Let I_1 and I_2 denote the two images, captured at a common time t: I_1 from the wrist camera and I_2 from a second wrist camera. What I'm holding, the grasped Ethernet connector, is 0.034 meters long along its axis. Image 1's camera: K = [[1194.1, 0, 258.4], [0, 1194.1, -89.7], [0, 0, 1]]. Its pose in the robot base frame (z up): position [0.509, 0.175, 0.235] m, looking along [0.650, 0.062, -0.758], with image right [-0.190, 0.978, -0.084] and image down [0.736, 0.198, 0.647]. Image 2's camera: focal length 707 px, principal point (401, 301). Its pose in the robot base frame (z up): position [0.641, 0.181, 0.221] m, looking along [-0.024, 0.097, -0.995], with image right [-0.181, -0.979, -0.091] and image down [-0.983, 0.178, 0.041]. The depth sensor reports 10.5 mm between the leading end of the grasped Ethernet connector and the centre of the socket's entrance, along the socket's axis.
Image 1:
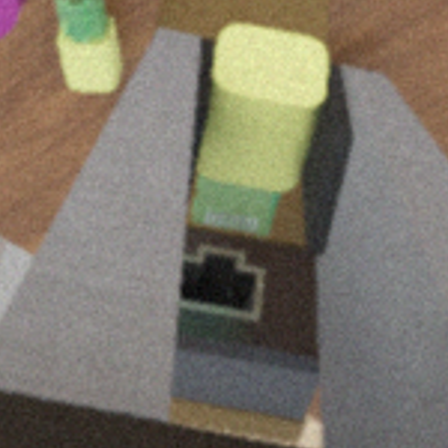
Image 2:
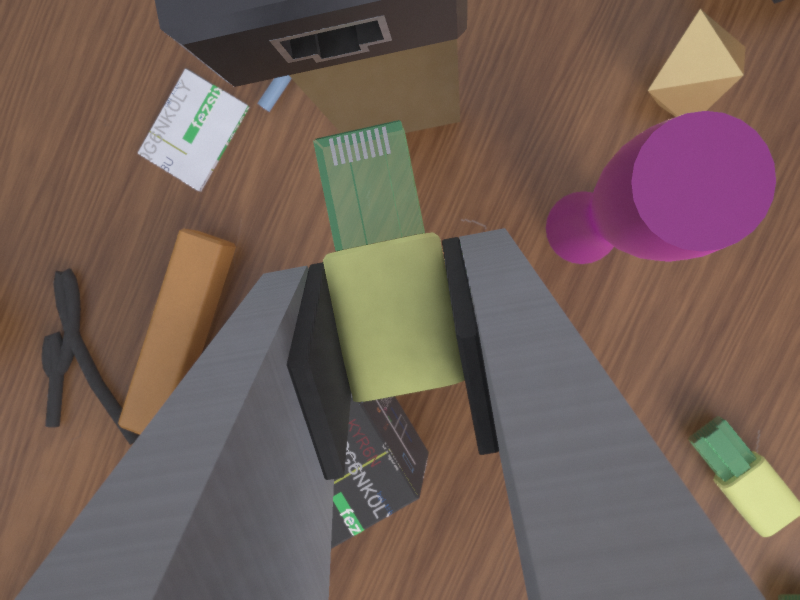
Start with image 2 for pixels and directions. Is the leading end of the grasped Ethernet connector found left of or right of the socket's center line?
Right
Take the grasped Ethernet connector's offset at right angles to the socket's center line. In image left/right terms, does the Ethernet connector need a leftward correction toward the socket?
Yes
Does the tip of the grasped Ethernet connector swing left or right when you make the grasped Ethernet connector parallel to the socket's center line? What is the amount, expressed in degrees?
Right, 1 degree
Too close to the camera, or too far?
Too far.
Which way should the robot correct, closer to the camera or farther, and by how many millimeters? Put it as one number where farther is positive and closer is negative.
-6.5 mm
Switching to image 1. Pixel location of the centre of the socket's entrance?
(217, 286)
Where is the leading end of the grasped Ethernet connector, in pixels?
(231, 211)
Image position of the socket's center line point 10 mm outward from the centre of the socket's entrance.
(228, 250)
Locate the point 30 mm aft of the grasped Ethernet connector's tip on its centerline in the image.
(266, 84)
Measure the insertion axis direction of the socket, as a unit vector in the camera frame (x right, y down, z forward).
[-0.19, 0.74, 0.65]
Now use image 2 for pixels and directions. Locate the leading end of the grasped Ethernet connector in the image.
(359, 134)
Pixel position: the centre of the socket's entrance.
(333, 40)
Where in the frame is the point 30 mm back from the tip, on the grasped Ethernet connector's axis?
(404, 355)
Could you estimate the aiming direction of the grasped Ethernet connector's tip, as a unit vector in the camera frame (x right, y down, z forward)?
[-0.20, -0.98, -0.02]
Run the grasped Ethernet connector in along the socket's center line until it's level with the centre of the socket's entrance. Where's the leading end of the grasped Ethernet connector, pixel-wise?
(345, 55)
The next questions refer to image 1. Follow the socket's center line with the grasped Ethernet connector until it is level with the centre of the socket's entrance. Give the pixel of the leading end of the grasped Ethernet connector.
(219, 249)
